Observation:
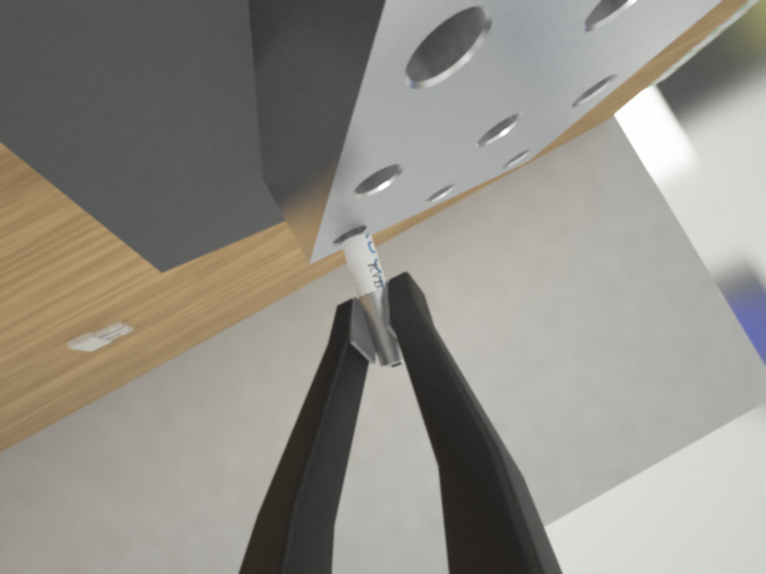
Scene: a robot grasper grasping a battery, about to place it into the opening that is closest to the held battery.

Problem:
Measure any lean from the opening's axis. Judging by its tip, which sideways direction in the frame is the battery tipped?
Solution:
Right

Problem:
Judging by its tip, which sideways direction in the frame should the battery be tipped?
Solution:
Left

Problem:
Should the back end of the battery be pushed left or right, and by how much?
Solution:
Right, 11°

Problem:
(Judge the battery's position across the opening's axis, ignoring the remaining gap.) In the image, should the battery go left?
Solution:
Yes

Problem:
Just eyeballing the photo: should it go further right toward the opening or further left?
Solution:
It should go further left.

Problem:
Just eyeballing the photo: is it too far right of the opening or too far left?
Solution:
It's too far right.

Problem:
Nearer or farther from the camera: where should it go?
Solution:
nearer

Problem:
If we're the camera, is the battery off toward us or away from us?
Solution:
away from us
